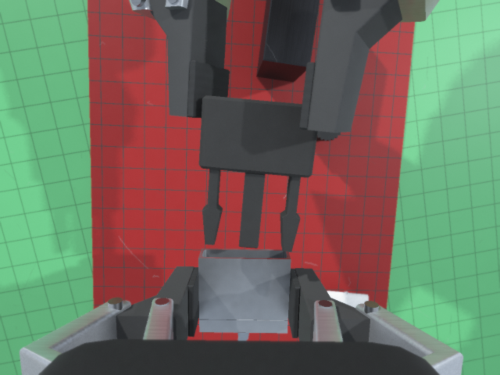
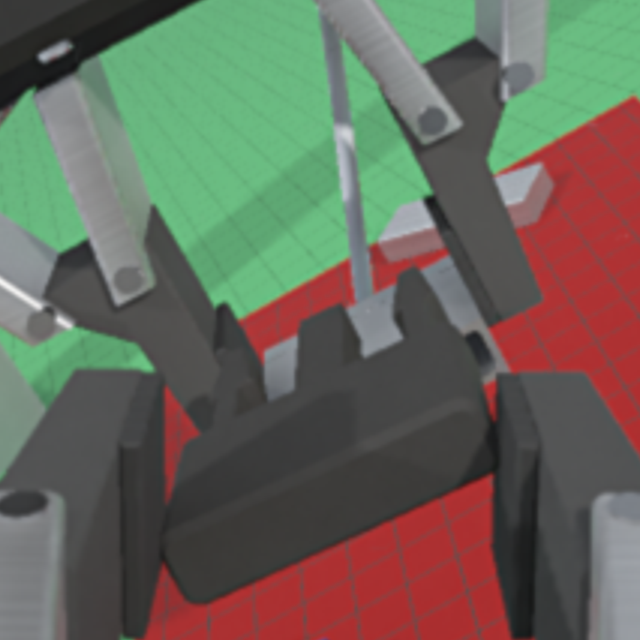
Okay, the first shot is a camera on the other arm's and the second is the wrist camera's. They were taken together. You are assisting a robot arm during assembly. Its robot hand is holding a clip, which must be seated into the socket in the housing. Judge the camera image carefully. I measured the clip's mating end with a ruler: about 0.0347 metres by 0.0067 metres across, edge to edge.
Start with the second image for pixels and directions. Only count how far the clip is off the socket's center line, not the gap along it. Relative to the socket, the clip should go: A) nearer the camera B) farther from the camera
B
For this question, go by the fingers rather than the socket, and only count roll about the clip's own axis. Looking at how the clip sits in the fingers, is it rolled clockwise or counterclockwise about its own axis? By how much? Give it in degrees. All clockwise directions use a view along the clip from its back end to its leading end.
Counterclockwise, 27°
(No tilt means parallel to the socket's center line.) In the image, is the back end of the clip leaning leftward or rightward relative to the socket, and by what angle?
Leftward, 4°
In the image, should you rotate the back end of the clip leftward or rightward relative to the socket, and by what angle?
Rightward, 4°
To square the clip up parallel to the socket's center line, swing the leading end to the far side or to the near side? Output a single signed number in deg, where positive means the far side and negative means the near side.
2
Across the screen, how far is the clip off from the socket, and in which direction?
6.4 mm to the left
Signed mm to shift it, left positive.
-6.4 mm
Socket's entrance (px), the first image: [244, 253]
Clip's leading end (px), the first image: [248, 244]
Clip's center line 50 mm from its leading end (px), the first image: [261, 104]
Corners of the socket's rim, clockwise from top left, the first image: [203, 249], [285, 250], [287, 258], [201, 256]
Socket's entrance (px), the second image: [388, 400]
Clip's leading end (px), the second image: [330, 329]
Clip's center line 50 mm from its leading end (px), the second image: [329, 502]
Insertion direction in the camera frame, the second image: [-0.06, -0.13, 0.99]
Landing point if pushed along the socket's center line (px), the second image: [326, 303]
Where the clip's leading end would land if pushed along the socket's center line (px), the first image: [247, 274]
